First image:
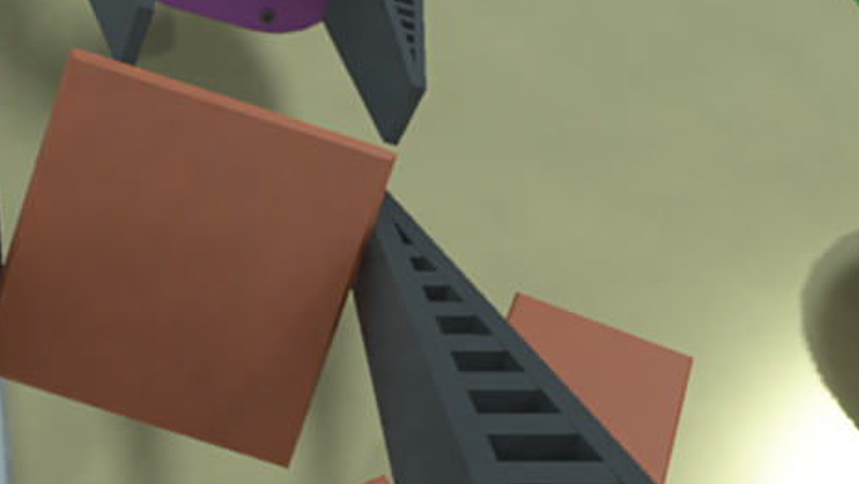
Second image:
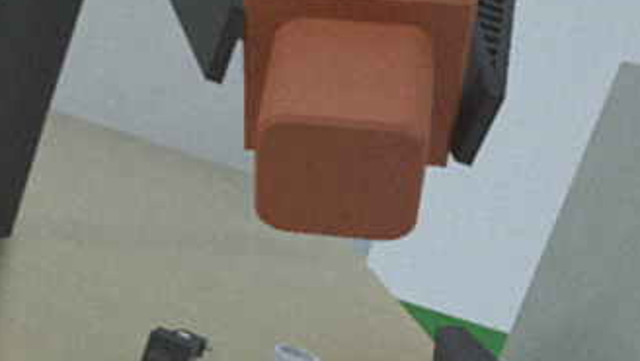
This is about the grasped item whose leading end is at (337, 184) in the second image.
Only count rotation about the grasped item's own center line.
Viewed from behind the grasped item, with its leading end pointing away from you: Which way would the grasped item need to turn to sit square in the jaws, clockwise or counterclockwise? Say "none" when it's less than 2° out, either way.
Counterclockwise

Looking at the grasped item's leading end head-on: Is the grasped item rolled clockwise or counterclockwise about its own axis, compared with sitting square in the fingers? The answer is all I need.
Counterclockwise

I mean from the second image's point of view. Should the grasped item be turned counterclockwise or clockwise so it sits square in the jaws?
Clockwise

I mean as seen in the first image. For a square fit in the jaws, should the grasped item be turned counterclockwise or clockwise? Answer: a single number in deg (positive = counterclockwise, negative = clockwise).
18

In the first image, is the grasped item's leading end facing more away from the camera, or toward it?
Away
